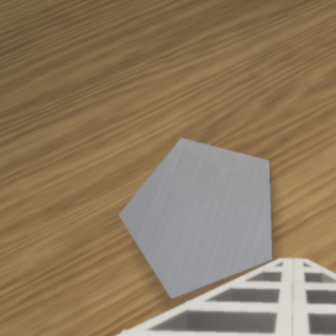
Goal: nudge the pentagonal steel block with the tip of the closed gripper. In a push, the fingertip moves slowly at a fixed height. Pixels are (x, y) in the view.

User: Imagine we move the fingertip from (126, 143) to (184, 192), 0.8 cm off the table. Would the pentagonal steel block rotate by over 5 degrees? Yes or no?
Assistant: No
